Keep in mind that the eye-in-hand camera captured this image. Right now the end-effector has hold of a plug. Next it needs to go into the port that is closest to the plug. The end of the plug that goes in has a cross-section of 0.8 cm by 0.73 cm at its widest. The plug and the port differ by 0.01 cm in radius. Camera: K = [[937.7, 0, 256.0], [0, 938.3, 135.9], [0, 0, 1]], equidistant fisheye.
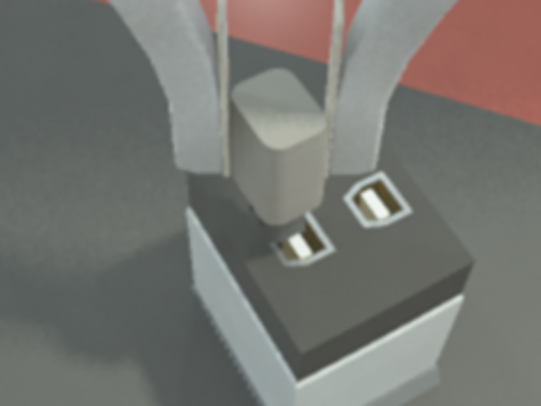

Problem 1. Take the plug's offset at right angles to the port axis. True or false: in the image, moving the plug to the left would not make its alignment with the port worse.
False
